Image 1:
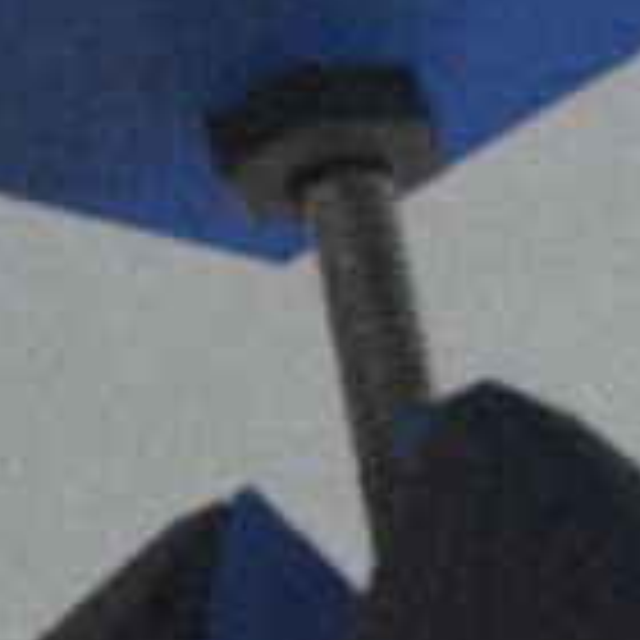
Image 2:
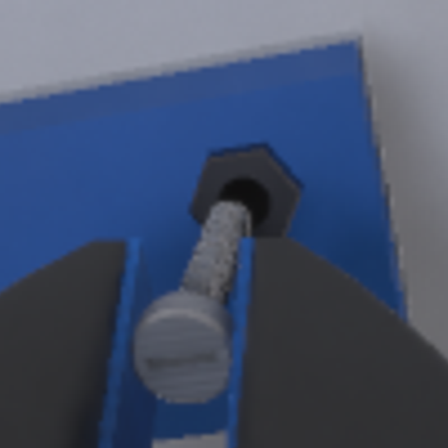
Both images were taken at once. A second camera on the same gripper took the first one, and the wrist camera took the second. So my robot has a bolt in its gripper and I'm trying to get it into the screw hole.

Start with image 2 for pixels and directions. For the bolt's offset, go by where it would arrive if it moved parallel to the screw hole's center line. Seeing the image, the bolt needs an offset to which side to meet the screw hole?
The right
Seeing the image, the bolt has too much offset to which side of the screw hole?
The left
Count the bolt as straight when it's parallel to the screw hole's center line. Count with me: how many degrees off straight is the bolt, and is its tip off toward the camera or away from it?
4.9 degrees, toward the camera.
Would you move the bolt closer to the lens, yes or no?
Yes
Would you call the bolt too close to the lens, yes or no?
No
